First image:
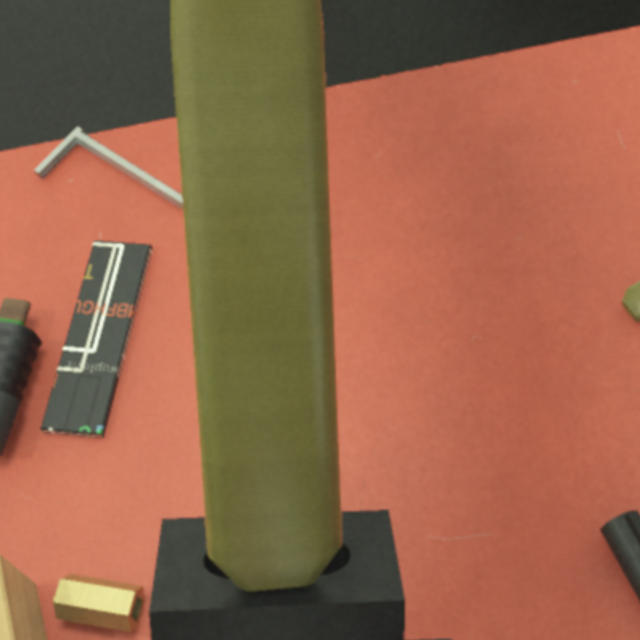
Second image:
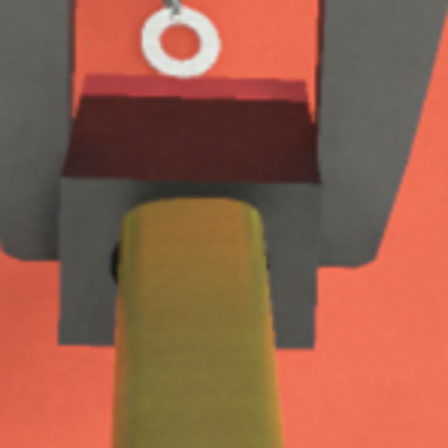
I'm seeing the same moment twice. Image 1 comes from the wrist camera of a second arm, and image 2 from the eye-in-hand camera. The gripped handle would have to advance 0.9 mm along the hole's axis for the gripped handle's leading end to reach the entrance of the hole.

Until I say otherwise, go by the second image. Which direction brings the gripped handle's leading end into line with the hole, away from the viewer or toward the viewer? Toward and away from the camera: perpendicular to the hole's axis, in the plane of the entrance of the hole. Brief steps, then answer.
The second image: leading end at (191, 214), hole at (189, 265)
The first image: leading end at (277, 580), hole at (277, 557)
Let g be the gap along the axis, d the offset away from the second image's camera, and s the offset to the right in the second image
s ≈ 0.0 mm
In the second image it looks -5.3 mm out along the axis: 0.31 g + 0.95 d = -5.3
In the first image it looks -2.5 mm out along the axis: 0.84 g + 0.55 d + 0.01 s = -2.5
Solving: g = 0.9 mm, d = -5.9 mm
So: away

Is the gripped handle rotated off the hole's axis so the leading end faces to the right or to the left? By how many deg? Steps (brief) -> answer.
Leading end at (191, 214)
30 mm back along its center line: (194, 338)
If it were straight, that would be at (187, 309)
The difference has a component of 8.3 px to the right
At about 11.05 px/mm, that's 8.3 / 11.05 = 0.8 mm
Its rear end leans asin(0.8 / 30) = 2° that way, so its leading end points to the left
So: left, 2°

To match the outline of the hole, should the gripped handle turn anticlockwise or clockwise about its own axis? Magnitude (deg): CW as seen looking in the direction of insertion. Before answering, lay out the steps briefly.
Across its leading end, its midline runs from (149, 215) to (232, 212)
Matched to the hole, that would run from (149, 213) to (232, 214)
So it's rolled about 3° anticlockwise
So: clockwise, 3°
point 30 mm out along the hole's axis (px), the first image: (270, 308)
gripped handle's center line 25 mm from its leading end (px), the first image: (265, 359)
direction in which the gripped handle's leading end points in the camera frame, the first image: [0.03, 0.96, 0.28]
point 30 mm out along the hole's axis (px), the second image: (185, 366)
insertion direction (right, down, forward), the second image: [-0.07, -0.24, 0.97]
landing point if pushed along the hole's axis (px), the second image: (191, 211)
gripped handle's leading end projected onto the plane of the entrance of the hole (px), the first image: (277, 587)

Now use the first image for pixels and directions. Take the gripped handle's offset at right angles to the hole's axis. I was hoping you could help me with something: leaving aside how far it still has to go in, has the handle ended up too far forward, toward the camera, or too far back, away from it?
forward

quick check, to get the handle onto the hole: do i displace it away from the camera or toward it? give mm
away from the camera, 5.9 mm
